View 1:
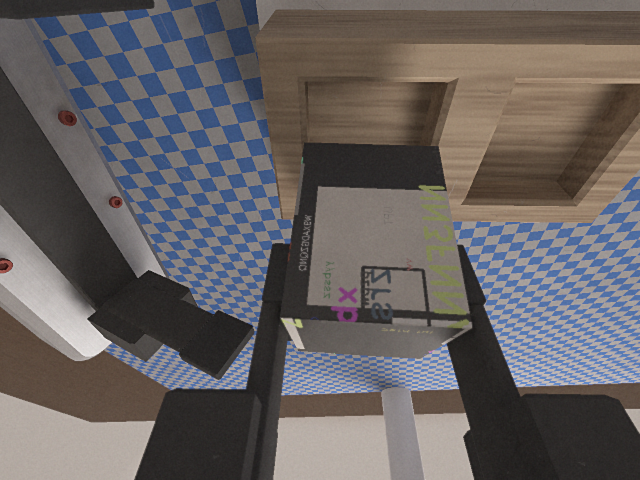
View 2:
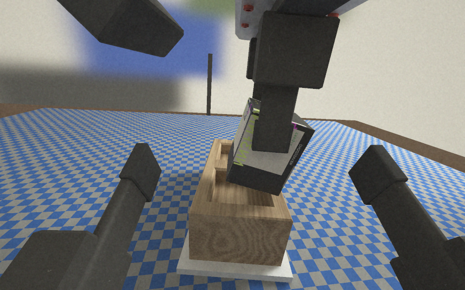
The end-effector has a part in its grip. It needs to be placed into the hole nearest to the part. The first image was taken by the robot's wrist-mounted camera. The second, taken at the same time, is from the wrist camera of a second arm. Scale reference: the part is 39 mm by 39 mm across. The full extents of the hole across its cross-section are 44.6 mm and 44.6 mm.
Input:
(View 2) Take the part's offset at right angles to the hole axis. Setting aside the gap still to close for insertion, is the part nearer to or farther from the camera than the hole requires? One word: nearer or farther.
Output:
nearer

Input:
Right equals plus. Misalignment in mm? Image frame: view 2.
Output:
7 mm

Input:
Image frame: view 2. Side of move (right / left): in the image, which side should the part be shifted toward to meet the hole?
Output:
Left

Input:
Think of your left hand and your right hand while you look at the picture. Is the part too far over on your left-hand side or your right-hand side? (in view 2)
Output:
It's too far over on the right-hand side.

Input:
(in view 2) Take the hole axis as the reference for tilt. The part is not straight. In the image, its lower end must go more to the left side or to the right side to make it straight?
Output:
right

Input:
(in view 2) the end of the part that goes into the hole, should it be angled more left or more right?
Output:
right
